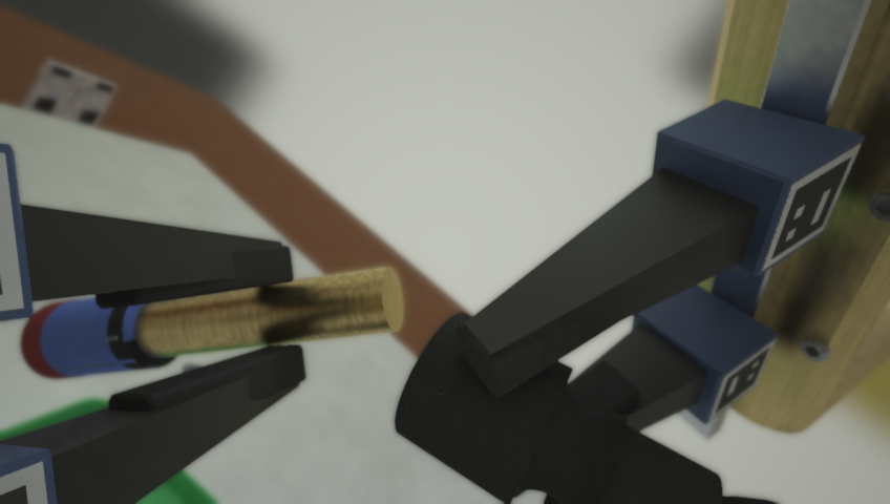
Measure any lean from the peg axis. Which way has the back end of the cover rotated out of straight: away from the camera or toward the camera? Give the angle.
Toward the camera, 6.8°

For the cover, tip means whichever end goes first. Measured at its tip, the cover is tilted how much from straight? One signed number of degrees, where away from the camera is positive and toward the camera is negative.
+6.8°

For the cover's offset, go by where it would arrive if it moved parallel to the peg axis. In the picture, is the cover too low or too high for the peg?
It's too low in the picture.

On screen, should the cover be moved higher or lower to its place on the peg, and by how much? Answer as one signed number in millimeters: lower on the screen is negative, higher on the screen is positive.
+13.4 mm

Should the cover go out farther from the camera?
Yes

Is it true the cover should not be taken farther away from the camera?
No

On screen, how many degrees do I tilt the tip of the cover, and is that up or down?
32.3°, down
